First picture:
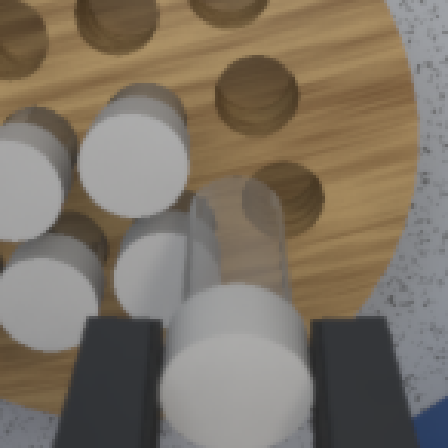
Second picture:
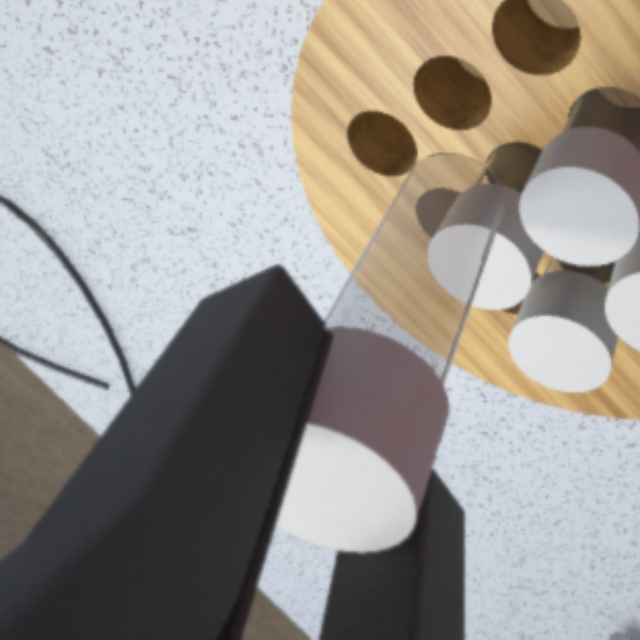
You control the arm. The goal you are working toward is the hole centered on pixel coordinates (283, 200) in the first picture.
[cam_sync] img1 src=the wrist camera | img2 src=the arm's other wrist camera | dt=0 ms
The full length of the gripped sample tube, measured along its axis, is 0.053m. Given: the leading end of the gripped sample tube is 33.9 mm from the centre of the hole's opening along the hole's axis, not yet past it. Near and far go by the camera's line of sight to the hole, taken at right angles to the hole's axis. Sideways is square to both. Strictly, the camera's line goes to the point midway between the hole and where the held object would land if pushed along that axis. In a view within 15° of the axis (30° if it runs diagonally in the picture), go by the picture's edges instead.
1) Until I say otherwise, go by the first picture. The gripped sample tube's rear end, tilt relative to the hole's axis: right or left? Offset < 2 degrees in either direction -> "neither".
neither

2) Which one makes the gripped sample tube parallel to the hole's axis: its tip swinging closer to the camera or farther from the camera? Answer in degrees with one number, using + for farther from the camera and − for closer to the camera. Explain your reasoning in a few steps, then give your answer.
If it were straight, the gripped sample tube would be seen about 20° from end-on
It's seen about 27° from end-on
Its rear end leans 27 - 20 = 7° farther from the camera, so its tip points closer to the camera
Answer: 7

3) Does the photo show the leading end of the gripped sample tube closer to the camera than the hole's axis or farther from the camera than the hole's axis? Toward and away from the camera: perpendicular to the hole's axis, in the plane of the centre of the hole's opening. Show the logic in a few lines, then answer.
The first picture: tip at [236, 215], hole at [283, 200]
The second picture: tip at [456, 193], hole at [535, 34]
Let g be the gap along the axis, d the offset away from the first picture's camera, and s the offset to the right in the first picture
s ≈ -9.0 mm
In the first picture it looks 1.3 mm out along the axis: 0.34 g + 0.94 d + 0.06 s = 1.3
In the second picture it looks 27.6 mm out along the axis: 0.47 g - 0.78 d - 0.4 s = 27.6
Solving: g = 33.9 mm, d = -10.3 mm
Answer: Closer
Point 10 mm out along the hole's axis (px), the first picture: [286, 216]
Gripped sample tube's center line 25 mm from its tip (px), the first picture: [236, 288]
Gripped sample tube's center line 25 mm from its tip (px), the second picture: [407, 299]
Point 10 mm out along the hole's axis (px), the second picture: [520, 57]
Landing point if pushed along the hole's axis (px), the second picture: [516, 94]
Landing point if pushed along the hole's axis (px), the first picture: [234, 158]

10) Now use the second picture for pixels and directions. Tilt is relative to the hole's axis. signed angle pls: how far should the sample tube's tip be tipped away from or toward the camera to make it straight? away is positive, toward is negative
-5°

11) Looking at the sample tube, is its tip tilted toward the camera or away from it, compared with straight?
away
